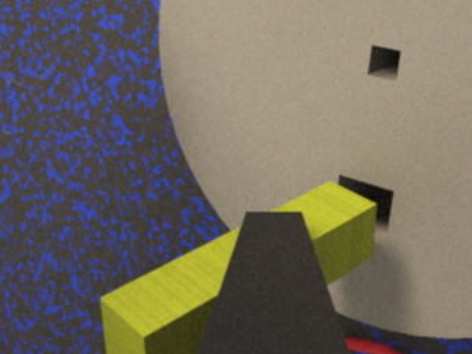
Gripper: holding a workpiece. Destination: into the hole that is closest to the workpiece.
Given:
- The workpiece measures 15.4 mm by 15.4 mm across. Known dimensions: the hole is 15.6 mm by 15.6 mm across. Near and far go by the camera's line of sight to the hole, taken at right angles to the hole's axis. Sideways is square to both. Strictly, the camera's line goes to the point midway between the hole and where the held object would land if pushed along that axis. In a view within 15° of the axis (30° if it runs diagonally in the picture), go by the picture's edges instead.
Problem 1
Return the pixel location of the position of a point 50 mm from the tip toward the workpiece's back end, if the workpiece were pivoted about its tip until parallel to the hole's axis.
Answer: (246,300)
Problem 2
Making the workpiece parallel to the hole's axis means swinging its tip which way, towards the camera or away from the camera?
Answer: away
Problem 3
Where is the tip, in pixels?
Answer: (351,218)
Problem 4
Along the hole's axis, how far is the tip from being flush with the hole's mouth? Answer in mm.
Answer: 6.7 mm
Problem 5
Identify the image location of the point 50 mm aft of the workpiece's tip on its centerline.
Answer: (195,307)
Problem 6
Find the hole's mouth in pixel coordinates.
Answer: (362,210)
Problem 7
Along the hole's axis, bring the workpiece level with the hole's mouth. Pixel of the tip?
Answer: (361,210)
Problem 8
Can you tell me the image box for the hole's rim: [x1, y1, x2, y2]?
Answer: [331, 174, 394, 246]
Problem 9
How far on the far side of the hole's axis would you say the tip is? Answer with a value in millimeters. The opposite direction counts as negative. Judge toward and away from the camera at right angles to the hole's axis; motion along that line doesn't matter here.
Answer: 0.0
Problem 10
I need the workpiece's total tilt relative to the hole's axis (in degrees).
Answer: 19°
